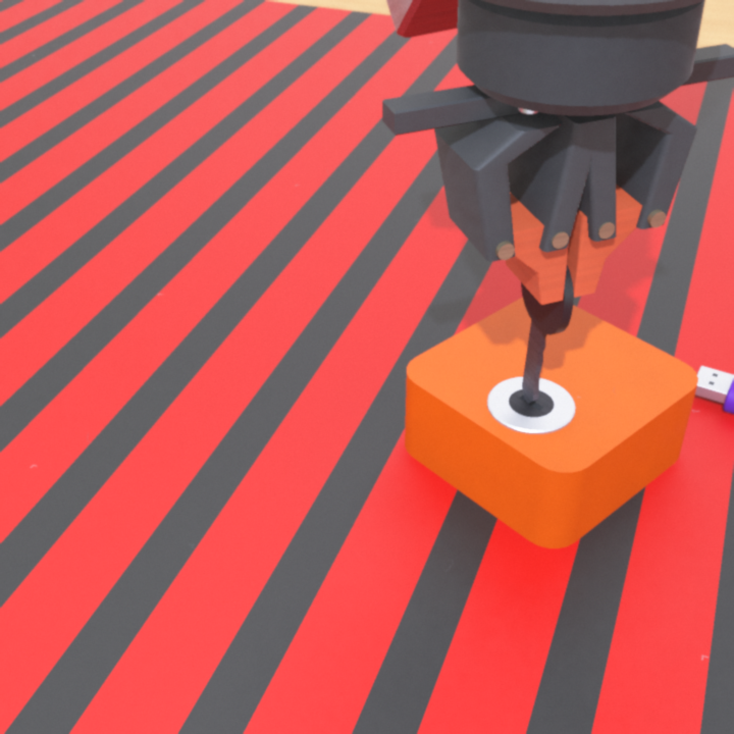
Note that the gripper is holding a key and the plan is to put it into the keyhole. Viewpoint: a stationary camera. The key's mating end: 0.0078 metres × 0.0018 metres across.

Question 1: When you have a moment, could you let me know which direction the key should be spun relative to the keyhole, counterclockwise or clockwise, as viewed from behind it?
Counterclockwise

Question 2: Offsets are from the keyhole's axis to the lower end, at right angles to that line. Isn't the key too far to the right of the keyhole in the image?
No
